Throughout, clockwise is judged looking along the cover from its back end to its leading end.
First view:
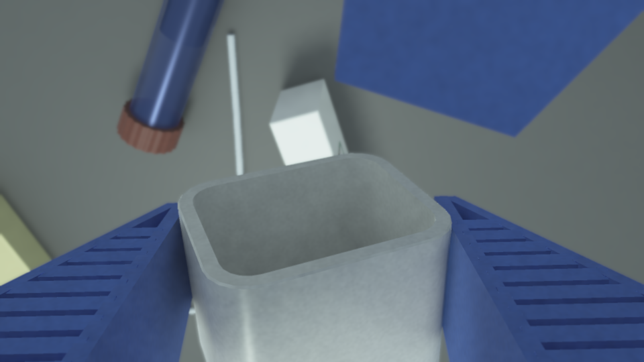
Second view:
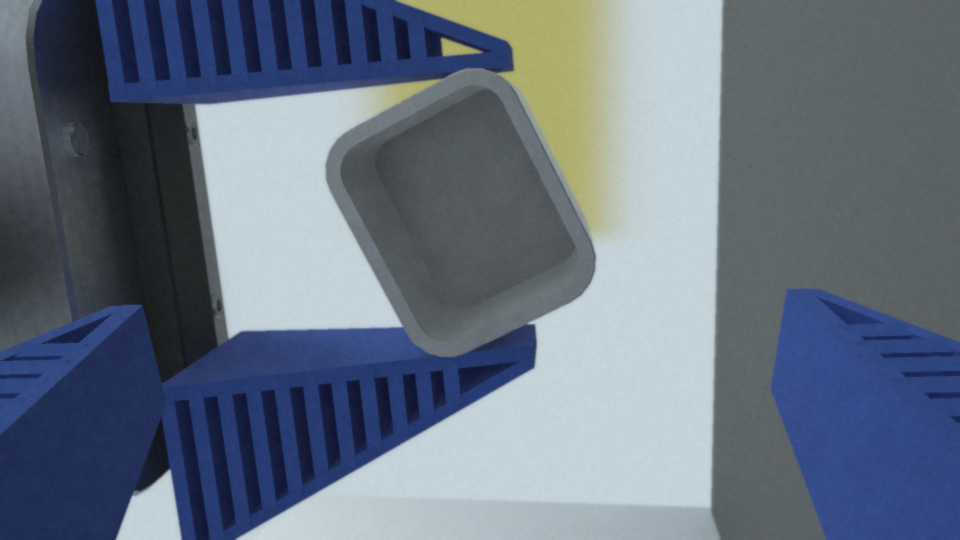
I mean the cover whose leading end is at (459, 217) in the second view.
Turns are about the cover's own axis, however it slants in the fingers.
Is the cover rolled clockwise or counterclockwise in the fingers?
Clockwise
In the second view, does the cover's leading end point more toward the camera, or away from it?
Toward
